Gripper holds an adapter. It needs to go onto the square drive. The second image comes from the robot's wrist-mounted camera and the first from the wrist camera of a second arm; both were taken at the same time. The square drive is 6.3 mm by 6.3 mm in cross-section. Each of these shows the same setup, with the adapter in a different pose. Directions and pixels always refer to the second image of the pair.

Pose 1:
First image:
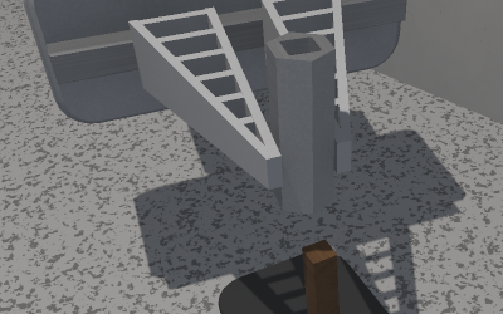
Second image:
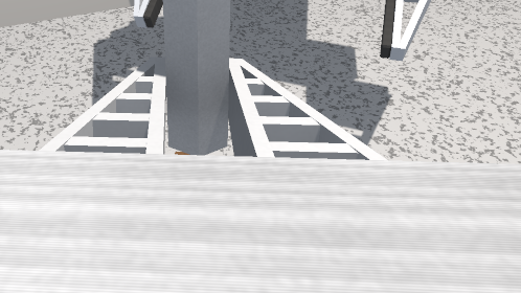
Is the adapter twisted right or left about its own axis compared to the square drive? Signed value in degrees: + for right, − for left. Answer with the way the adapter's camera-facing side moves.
-7
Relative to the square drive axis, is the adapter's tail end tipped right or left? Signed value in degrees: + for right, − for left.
-3
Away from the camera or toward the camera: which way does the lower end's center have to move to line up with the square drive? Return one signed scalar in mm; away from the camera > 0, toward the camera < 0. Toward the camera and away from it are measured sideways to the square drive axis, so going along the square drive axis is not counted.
6.5
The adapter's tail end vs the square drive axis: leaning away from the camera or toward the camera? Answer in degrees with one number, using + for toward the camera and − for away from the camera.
1
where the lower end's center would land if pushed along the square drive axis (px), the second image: (195, 179)
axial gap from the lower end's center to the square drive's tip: 11.3 mm

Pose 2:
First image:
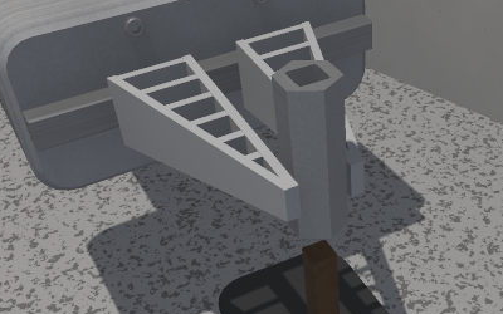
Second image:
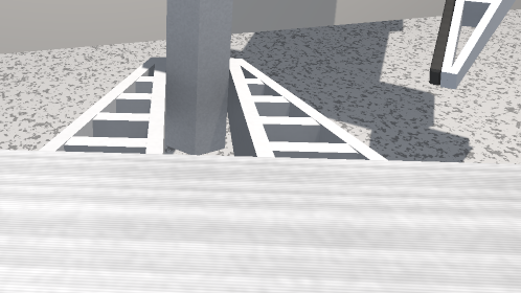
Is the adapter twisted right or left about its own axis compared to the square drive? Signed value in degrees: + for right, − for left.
0
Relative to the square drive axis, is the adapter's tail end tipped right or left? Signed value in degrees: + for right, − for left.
0
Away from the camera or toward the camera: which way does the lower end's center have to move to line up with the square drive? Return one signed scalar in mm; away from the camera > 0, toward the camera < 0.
0.2
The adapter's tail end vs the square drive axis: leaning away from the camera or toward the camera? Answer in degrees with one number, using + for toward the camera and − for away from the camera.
0
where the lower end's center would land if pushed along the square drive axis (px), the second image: (194, 172)
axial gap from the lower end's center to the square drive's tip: 8.4 mm

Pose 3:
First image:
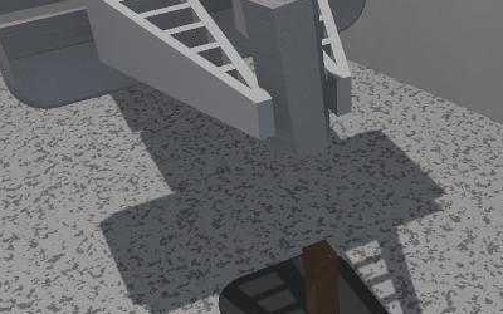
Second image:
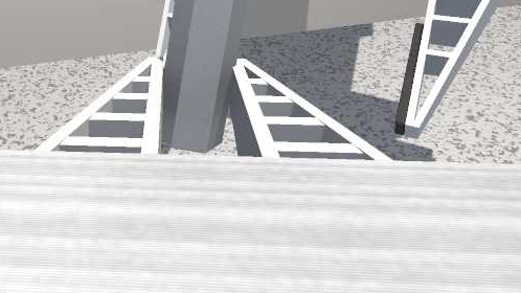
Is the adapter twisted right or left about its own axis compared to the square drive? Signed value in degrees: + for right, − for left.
28
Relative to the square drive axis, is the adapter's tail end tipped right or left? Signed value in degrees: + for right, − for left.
7
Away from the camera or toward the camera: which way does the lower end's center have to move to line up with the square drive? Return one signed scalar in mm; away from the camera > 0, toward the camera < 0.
5.5
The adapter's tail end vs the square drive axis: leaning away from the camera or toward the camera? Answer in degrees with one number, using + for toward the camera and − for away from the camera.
-11
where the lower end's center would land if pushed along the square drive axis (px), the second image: (185, 245)
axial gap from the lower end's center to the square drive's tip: 28.5 mm

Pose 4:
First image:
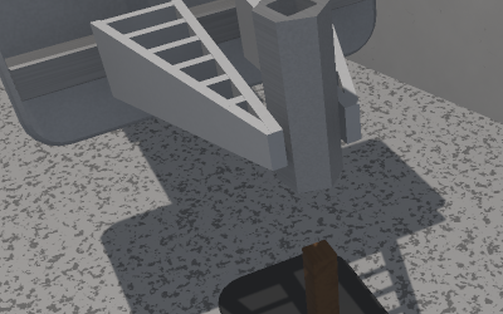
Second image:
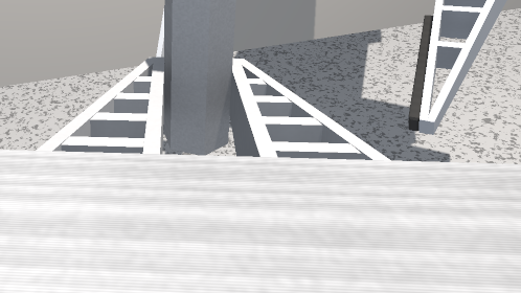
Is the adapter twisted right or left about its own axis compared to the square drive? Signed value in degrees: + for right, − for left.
13
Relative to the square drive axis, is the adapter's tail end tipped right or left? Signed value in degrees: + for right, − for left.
2
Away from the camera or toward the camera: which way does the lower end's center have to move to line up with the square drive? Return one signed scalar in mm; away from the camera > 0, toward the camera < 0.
-1.8
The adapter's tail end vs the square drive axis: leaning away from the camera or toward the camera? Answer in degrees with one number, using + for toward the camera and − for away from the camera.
0
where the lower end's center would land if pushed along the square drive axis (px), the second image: (196, 230)
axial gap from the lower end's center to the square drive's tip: 23.7 mm

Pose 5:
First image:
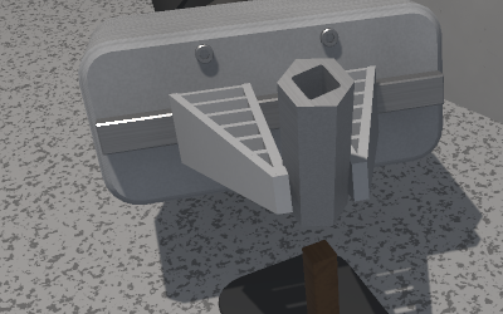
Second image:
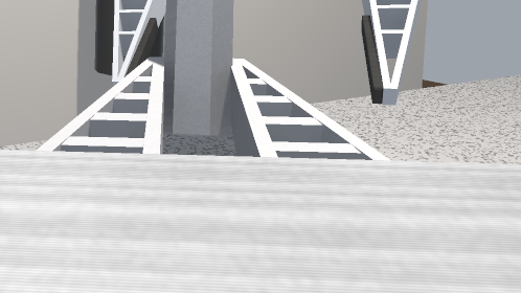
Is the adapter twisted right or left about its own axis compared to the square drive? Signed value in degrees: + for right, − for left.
5
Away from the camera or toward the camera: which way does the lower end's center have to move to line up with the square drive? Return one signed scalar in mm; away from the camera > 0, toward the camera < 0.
1.2
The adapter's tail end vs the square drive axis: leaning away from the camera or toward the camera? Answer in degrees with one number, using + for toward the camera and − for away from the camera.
-15
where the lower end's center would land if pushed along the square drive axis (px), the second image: (193, 198)
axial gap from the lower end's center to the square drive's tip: 12.9 mm

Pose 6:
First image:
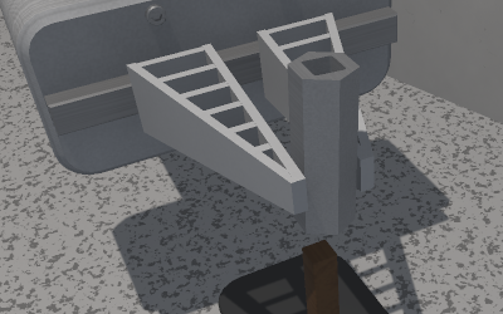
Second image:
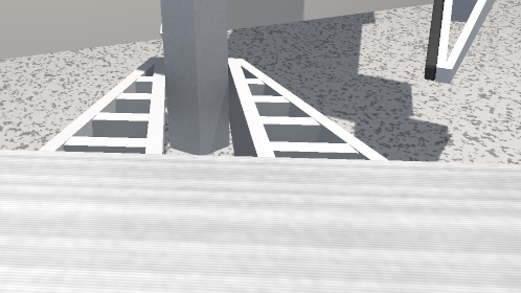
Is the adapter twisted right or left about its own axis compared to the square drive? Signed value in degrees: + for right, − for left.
-1
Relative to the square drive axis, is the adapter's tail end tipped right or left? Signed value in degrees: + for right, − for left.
-3
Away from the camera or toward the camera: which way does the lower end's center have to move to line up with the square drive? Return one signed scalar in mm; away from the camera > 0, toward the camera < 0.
-0.6
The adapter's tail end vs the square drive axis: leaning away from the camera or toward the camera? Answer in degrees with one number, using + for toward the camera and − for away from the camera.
1
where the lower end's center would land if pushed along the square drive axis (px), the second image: (198, 177)
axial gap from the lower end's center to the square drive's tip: 9.7 mm
